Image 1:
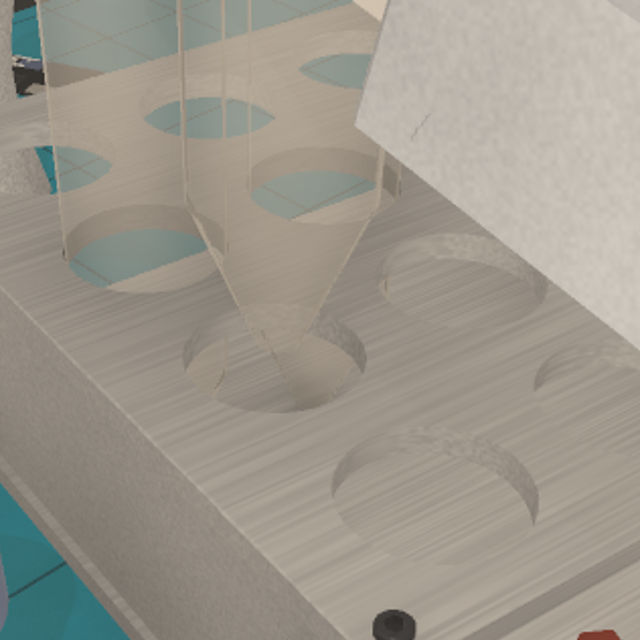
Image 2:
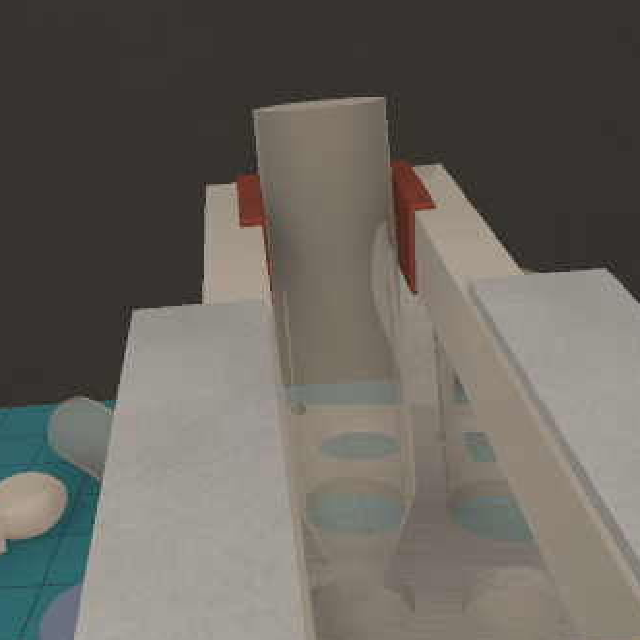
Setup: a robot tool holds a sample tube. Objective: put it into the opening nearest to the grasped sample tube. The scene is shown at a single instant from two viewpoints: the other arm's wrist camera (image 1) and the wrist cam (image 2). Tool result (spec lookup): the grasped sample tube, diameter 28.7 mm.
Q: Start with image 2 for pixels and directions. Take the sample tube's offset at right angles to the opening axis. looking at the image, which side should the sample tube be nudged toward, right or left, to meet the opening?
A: left

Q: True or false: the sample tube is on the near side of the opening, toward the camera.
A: False

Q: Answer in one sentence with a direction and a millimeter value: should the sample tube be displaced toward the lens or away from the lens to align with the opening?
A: It should be displaced 2.4 mm toward the lens.

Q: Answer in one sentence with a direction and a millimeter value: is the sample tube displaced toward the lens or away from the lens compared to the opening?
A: It is displaced 2.4 mm away from the lens.
